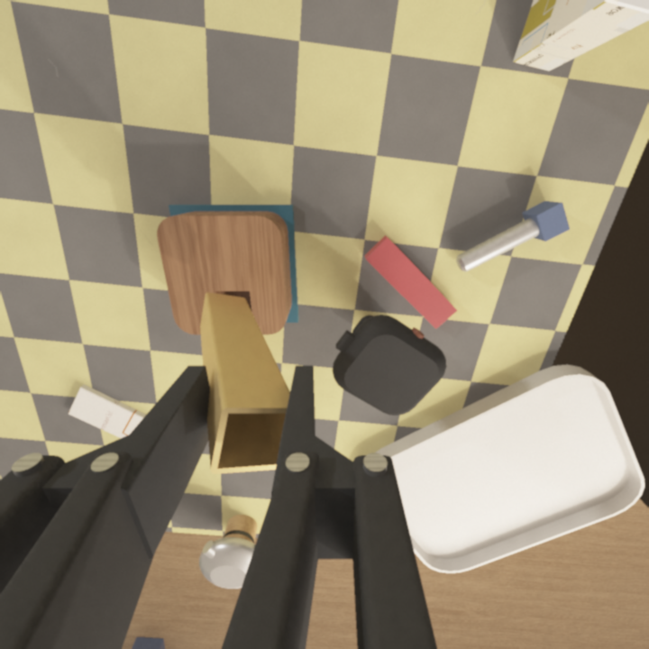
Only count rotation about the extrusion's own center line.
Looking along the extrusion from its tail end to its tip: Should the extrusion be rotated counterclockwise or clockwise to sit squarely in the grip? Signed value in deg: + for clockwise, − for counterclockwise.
-16
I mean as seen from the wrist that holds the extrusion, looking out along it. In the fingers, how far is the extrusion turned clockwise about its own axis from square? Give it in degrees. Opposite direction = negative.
16
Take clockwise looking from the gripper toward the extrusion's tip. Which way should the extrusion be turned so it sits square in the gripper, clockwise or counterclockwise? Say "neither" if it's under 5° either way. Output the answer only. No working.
counterclockwise
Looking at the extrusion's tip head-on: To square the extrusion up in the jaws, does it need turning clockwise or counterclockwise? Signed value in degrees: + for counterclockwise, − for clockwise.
-16
